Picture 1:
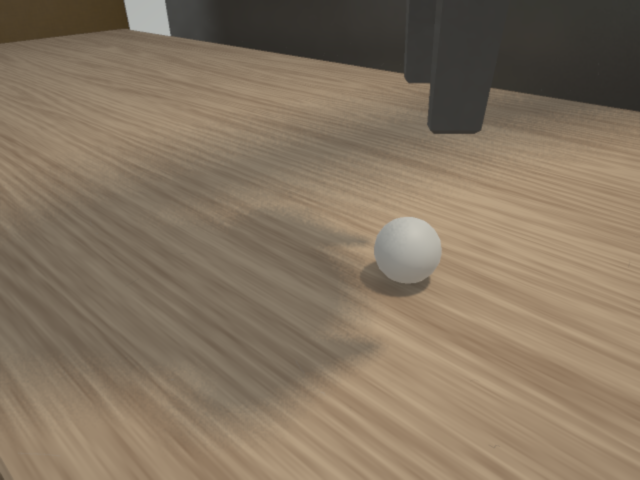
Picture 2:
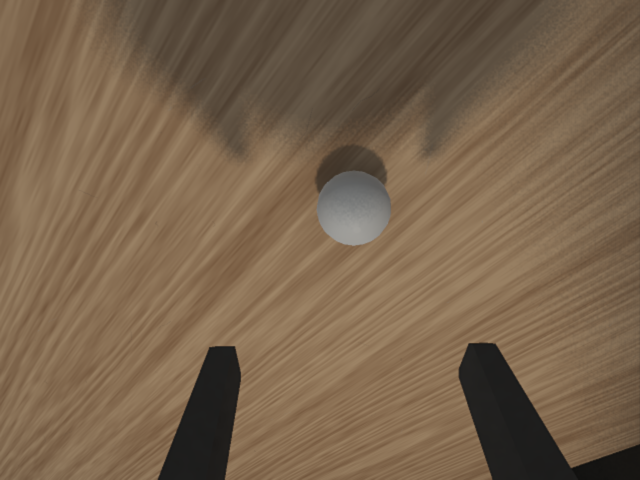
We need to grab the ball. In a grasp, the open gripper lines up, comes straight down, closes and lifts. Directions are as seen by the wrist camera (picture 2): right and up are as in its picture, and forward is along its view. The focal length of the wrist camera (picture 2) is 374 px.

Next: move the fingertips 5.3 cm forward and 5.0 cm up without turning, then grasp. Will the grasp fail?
No.
